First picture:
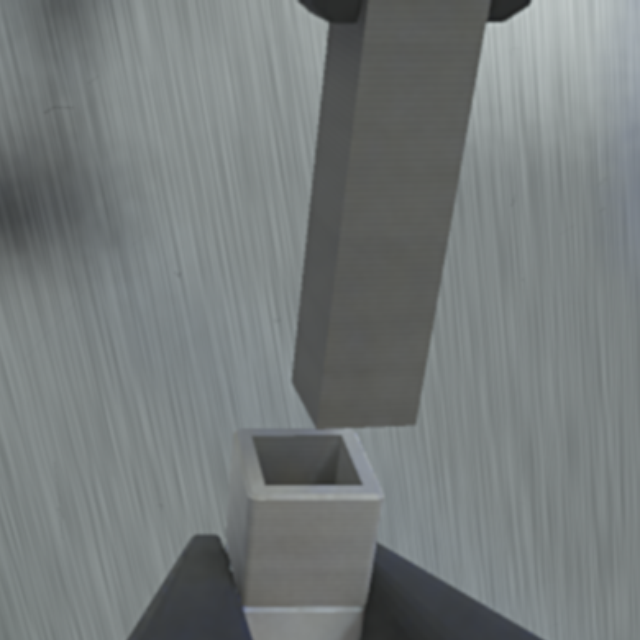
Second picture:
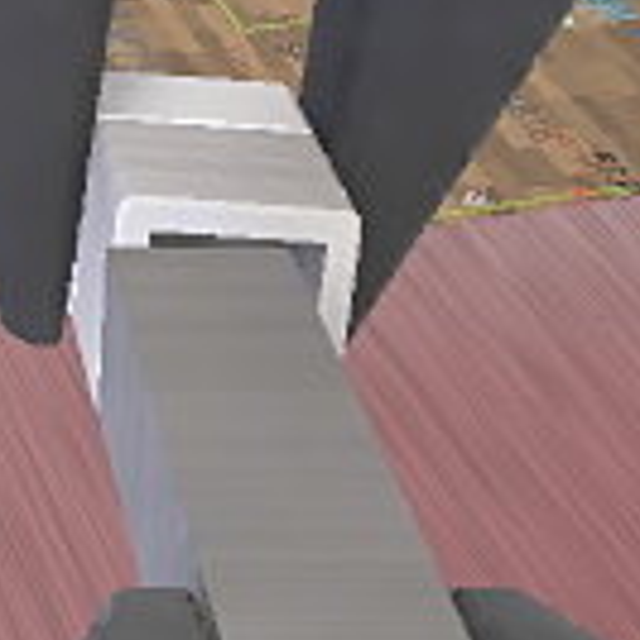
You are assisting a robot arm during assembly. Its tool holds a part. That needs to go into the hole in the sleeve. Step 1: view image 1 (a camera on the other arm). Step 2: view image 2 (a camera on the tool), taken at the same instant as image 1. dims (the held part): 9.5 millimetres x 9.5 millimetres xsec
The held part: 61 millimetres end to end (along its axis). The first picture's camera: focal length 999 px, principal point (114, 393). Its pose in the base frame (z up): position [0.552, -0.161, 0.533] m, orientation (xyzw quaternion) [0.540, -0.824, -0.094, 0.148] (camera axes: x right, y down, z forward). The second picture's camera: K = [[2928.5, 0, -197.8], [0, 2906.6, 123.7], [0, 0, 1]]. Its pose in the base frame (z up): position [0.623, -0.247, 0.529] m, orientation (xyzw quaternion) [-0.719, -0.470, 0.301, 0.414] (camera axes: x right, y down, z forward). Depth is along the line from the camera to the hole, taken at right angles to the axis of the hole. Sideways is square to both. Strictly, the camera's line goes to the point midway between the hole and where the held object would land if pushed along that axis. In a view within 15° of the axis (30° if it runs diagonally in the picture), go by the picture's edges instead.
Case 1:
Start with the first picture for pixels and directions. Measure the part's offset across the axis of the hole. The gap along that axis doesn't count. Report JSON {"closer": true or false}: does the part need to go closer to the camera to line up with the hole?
{"closer": false}
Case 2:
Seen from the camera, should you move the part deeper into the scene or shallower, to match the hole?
Deeper
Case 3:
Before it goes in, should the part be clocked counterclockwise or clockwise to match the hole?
clockwise
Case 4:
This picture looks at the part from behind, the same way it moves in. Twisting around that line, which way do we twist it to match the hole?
Clockwise.
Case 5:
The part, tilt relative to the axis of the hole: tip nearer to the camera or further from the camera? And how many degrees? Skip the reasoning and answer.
0°
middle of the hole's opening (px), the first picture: (305, 459)
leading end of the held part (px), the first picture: (351, 403)
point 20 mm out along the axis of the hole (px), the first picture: (326, 278)
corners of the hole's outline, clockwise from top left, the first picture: (251, 435), (341, 435), (363, 485), (265, 486)
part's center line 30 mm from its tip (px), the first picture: (394, 87)
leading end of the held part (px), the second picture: (192, 331)
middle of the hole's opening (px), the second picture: (227, 319)
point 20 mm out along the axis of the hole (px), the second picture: (287, 474)
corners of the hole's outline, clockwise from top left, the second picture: (149, 230), (327, 243), (303, 405), (129, 393)
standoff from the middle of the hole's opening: 7.9 mm
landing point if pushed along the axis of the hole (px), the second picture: (173, 276)
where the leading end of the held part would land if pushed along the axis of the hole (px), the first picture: (341, 471)
